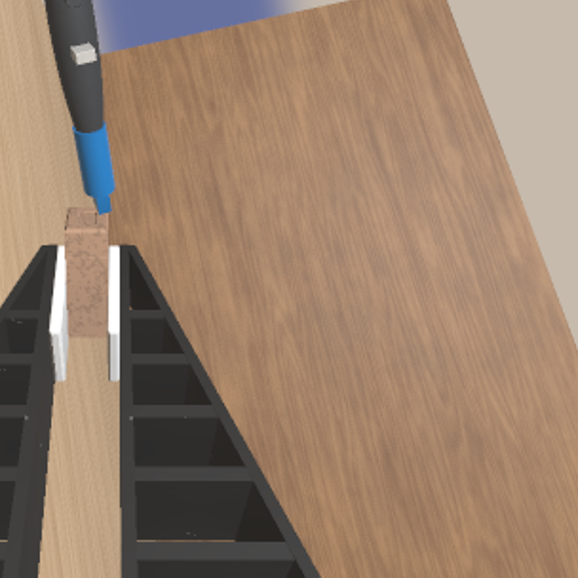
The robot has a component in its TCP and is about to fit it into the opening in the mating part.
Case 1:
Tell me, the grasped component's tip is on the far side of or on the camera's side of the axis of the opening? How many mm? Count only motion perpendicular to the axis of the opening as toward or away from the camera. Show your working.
Leading end at [102, 207], opening at [87, 217]
Gap along the axis ≈ 1.5 mm
Pushed straight in, it lands at [102, 214]
Its miss has a component of 2.7 px away from the camera
Scale that way ≈ 2.55 px/mm
Offset = 2.7 / 2.55 = 1.1 mm
So: 1.1 mm to the far side
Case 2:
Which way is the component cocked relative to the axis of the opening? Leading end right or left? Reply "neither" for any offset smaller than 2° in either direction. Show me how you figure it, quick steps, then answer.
Leading end at [102, 207]
30 mm back along its center line: [77, 58]
If it were straight, that would be at [101, 50]
The difference has a component of 23.5 px left
At about 6.03 px/mm, that's 23.5 / 6.03 = 3.9 mm
Its rear end leans asin(3.9 / 30) = 7° that way, so its leading end points right
So: right
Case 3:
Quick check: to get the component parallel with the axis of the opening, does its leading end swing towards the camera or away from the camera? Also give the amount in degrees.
8° towards
